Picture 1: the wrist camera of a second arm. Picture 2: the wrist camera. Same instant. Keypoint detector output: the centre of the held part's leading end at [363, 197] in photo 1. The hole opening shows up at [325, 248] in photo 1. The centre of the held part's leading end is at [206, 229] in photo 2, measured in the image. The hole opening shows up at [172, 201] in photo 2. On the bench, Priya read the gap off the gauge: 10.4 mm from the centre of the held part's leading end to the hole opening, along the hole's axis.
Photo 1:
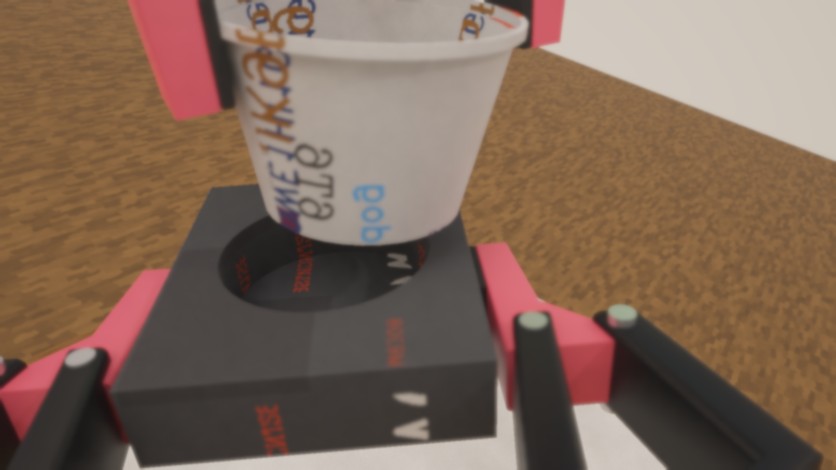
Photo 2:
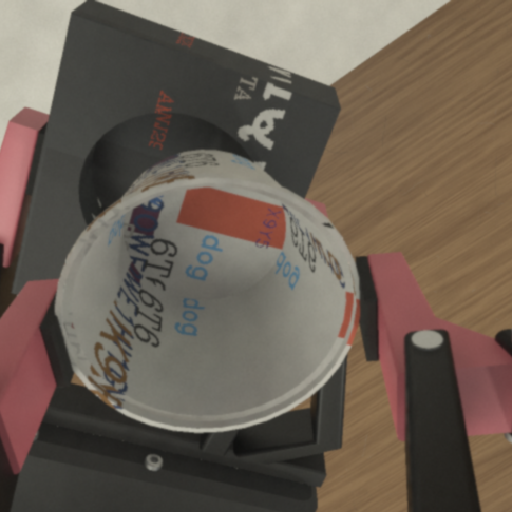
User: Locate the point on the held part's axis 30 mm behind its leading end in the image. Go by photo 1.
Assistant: [366, 42]
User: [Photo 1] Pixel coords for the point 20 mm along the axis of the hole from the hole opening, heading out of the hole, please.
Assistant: [312, 157]
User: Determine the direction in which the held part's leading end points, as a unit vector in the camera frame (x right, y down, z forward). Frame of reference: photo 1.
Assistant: [-0.06, 0.88, 0.47]
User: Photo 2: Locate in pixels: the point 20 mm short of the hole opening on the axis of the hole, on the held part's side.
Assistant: [161, 240]
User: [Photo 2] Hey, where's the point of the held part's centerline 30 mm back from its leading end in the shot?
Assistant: [212, 301]
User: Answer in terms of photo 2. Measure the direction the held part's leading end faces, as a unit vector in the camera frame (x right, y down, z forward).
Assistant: [-0.17, -0.49, 0.86]
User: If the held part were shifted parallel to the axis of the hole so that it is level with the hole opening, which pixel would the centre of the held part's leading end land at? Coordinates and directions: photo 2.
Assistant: [209, 210]
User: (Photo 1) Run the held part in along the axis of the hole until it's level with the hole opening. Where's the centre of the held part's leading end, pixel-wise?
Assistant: [368, 243]
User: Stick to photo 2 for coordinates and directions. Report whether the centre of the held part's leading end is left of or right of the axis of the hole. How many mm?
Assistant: Right, 8.8 mm
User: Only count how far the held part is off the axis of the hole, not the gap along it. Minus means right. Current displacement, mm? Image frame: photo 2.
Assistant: -8.8 mm
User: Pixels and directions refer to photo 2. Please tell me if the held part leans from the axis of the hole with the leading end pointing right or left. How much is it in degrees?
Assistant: Left, 7°
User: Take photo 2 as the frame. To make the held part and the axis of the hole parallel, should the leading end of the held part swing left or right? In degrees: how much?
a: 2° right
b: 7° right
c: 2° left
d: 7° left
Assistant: b
